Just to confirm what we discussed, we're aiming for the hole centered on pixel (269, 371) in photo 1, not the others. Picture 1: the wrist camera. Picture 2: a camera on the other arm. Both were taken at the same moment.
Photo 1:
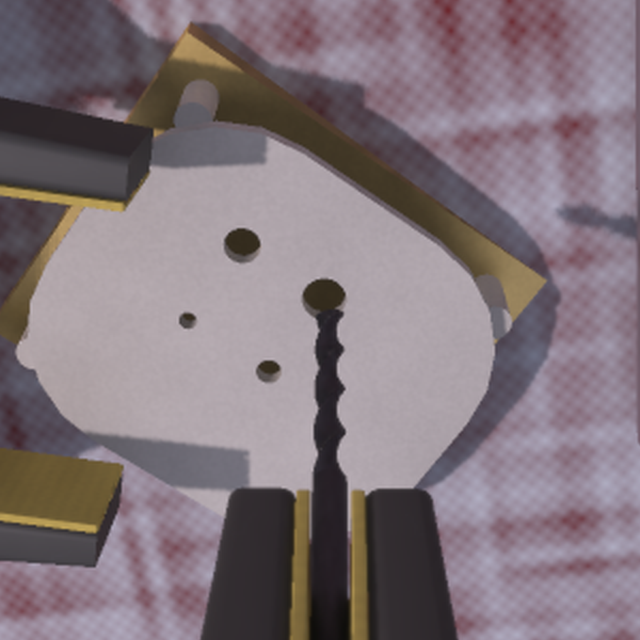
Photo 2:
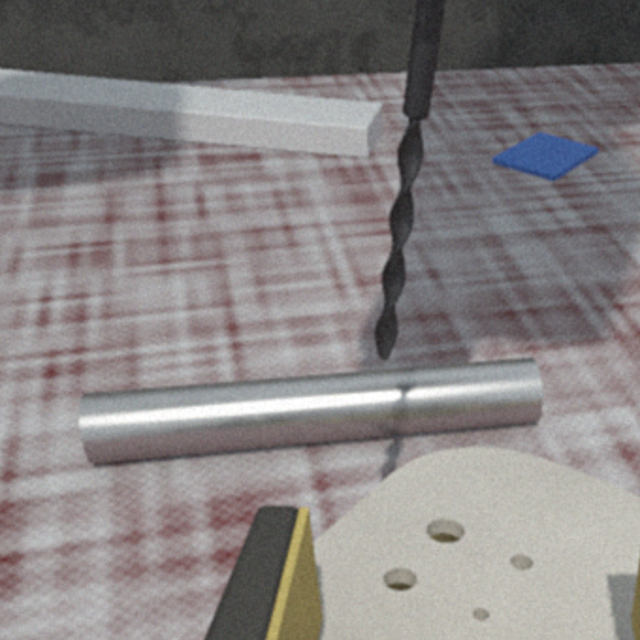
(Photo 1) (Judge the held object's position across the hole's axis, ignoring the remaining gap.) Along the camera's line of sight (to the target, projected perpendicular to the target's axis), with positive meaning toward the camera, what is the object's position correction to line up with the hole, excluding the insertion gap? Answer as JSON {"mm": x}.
{"mm": -22}
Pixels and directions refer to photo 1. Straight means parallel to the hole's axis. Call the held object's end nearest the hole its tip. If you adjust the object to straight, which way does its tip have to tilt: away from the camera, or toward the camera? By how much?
Away from the camera, 5 degrees
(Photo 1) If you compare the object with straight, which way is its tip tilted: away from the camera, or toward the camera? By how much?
Toward the camera, 5 degrees
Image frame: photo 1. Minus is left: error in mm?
7 mm
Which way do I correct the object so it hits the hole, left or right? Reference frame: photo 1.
left
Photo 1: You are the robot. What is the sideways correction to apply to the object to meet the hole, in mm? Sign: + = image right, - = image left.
-7 mm
